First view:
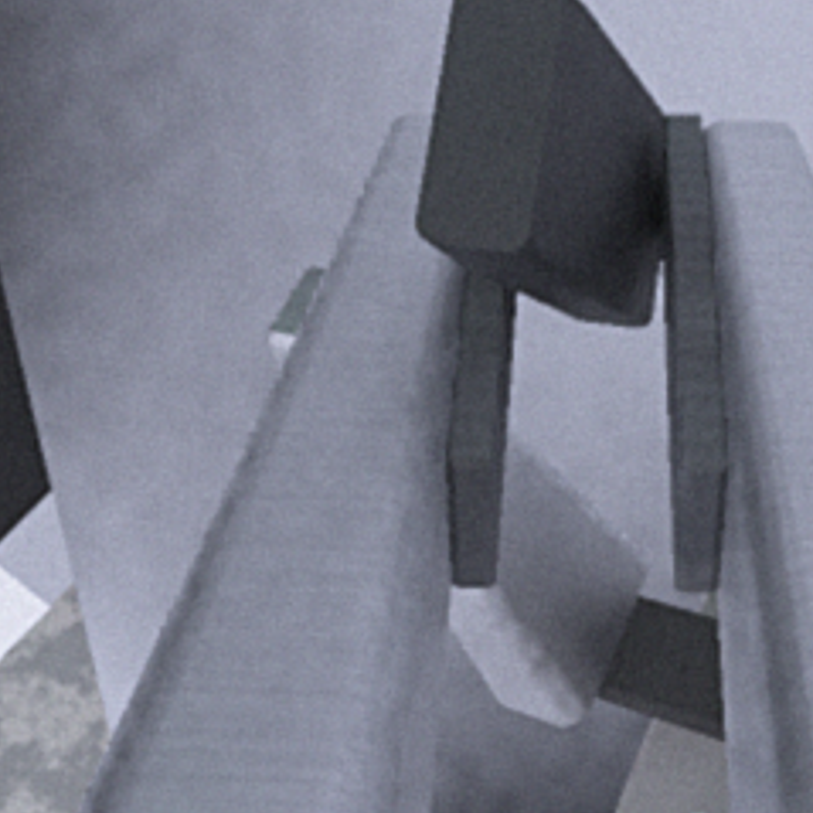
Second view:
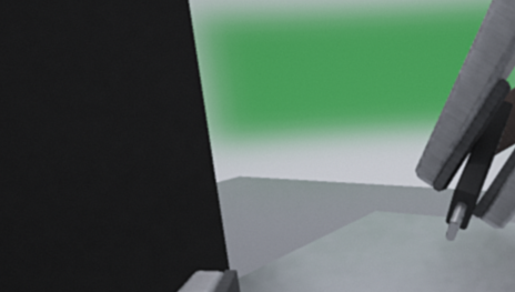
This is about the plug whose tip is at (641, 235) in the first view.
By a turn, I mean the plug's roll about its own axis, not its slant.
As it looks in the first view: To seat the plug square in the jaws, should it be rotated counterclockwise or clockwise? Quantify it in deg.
counterclockwise, 7.1°

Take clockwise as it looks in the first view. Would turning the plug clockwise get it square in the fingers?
no

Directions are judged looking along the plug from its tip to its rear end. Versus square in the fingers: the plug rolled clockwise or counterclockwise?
counterclockwise
